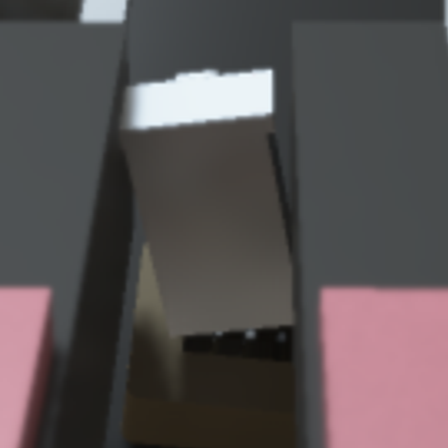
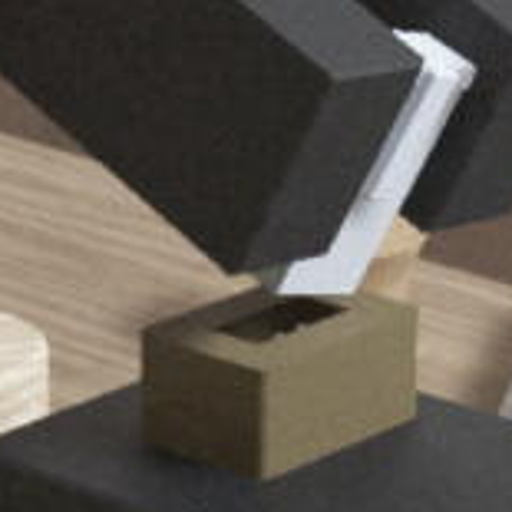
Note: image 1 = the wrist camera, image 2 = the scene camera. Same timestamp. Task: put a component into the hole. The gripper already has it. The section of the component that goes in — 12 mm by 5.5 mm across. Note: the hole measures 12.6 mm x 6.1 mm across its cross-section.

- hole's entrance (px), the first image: x=252, y=326
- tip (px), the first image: x=237, y=310
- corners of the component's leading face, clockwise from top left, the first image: x=175, y=294, x=302, y=281, x=303, y=326, x=170, y=339
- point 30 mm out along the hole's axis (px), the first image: x=297, y=158
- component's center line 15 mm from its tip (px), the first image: x=210, y=181
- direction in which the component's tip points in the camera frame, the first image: [0.15, 0.88, 0.44]
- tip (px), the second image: x=292, y=280
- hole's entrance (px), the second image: x=280, y=319
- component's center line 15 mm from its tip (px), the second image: x=369, y=135
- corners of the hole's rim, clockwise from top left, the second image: x=208, y=329, x=301, y=294, x=351, y=309, x=258, y=345
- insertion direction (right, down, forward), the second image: [0.04, 0.89, 0.45]
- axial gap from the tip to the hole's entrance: 3.3 mm
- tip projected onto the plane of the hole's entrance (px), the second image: x=292, y=314
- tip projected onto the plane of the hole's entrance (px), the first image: x=233, y=325
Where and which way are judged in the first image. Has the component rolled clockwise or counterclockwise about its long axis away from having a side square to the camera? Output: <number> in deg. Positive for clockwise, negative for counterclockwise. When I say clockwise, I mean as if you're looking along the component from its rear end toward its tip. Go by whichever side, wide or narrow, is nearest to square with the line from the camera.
11
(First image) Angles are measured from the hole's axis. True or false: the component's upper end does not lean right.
true
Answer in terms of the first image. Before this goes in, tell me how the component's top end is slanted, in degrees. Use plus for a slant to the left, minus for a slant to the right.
+20°
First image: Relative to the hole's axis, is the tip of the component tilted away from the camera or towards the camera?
towards
